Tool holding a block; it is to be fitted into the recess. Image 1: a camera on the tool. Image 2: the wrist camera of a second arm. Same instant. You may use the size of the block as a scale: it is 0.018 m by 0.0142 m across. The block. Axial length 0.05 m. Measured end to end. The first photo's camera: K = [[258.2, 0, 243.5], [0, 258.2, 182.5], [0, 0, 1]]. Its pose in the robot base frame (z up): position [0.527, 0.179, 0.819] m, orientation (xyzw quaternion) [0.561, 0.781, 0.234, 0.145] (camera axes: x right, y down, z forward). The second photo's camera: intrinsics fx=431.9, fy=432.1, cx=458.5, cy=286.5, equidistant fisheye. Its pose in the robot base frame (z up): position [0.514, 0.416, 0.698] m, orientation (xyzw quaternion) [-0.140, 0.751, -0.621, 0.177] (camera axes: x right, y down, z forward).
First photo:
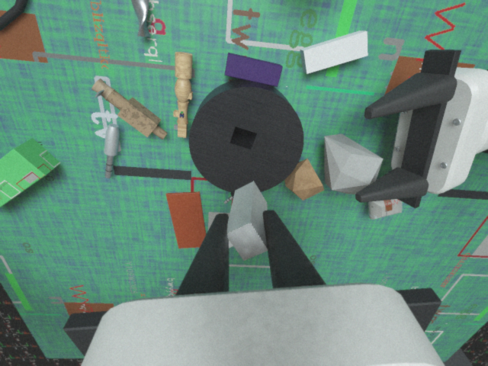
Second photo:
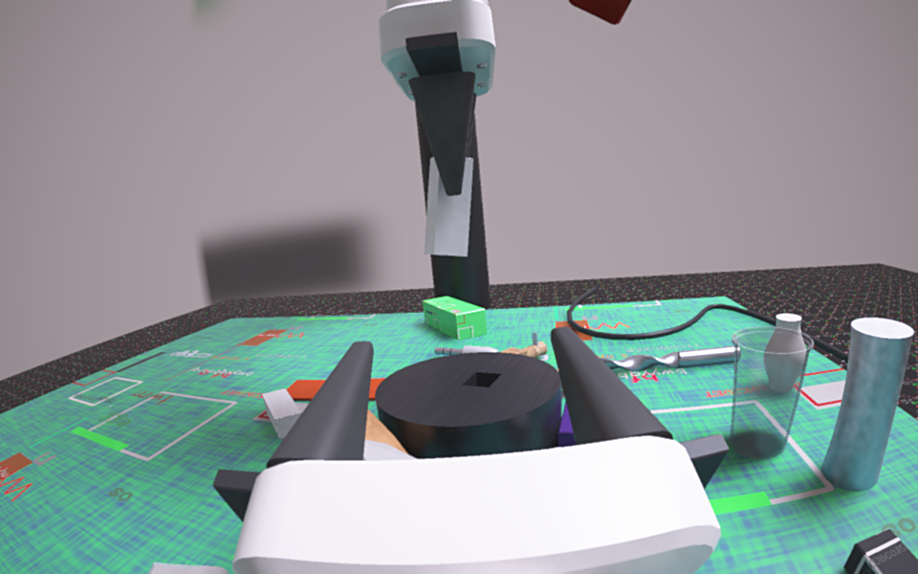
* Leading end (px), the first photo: (251, 196)
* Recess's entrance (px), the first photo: (243, 138)
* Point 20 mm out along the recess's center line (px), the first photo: (244, 147)
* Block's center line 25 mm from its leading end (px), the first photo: (249, 215)
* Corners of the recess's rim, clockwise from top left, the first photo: (235, 126), (257, 133), (250, 149), (229, 143)
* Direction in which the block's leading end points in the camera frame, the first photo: [0.07, -0.40, 0.92]
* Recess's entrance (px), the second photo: (482, 379)
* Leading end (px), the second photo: (445, 255)
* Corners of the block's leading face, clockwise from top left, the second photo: (424, 253), (455, 255), (467, 256), (433, 254)
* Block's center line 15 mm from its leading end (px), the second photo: (447, 225)
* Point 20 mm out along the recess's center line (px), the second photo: (479, 345)
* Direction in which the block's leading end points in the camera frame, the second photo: [-0.06, 0.99, 0.08]
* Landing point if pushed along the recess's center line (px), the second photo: (458, 382)
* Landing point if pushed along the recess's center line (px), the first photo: (246, 152)
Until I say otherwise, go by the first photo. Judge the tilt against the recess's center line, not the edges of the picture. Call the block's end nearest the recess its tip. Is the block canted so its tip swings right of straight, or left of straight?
Right
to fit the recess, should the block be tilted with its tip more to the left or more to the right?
left
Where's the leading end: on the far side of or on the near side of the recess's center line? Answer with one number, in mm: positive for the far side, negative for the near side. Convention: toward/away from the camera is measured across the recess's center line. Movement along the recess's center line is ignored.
13.4
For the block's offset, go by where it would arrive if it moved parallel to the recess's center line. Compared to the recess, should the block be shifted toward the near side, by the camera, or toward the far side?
Toward the near side, 13.4 mm.
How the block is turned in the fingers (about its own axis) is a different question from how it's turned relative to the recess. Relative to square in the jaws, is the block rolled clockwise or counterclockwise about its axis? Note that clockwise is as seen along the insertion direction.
Counterclockwise
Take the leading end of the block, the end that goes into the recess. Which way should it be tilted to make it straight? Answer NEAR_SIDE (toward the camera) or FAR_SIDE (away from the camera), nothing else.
NEAR_SIDE
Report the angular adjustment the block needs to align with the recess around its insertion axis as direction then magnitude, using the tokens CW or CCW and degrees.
CCW 40
